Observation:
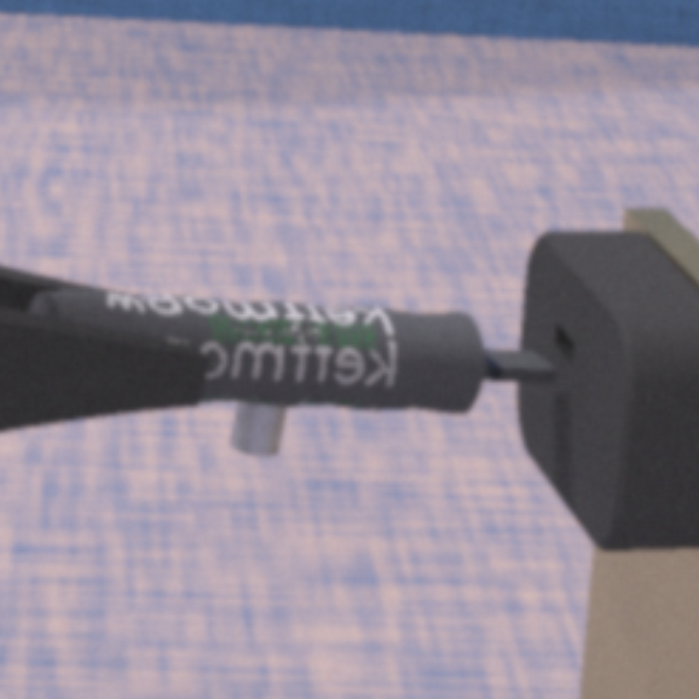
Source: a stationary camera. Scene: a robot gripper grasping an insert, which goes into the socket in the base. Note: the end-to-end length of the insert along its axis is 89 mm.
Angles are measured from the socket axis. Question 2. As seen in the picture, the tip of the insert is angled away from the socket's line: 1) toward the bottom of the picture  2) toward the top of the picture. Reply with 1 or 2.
1
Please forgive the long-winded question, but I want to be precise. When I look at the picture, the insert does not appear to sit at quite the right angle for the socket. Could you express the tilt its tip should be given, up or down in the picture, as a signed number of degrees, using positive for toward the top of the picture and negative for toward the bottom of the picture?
+3°
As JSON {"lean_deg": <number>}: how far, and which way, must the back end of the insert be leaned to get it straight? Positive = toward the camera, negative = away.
{"lean_deg": -12}
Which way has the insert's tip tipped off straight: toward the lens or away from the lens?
Away from the lens, by 12°.
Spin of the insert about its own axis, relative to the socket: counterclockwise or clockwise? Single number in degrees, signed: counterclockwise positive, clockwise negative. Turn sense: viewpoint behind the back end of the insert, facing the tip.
0
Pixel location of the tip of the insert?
(544, 367)
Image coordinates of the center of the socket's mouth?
(564, 343)
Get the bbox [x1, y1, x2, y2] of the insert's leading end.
[531, 351, 557, 383]
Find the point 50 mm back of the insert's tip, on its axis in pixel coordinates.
(271, 353)
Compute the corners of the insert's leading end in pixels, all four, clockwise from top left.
(534, 351), (557, 370), (554, 383), (531, 365)
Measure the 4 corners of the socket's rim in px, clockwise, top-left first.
(556, 322), (574, 343), (572, 365), (554, 343)
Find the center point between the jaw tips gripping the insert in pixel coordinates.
(176, 350)
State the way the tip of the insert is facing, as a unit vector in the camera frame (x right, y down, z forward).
[0.87, 0.06, 0.49]
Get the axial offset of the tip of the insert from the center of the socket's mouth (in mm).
3.2 mm
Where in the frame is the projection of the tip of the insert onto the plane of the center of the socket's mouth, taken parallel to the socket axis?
(562, 367)
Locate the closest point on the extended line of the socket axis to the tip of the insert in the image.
(546, 343)
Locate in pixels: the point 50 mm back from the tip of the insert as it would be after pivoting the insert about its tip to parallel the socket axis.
(252, 371)
